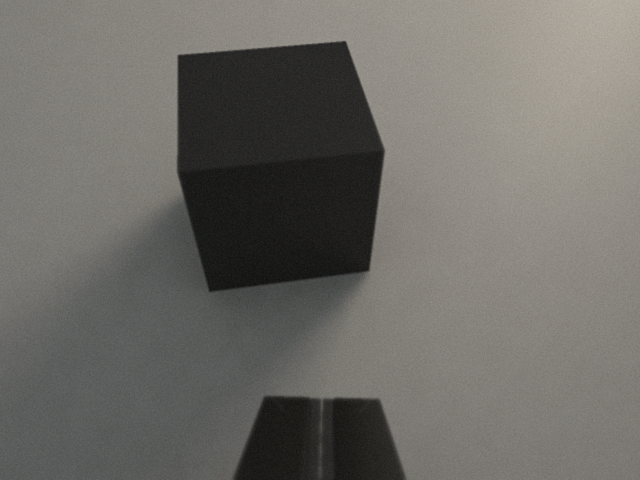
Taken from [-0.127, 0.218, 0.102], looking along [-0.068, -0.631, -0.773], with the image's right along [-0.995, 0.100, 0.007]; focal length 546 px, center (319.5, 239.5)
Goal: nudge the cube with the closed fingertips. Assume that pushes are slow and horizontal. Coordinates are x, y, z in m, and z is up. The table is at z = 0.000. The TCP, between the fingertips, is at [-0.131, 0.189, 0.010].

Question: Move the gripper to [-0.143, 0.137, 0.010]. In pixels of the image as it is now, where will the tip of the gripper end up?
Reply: [349, 219]

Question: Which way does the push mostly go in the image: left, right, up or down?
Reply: up

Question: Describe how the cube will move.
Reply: It slides, and turns counterclockwise by about 20° (seen from above).
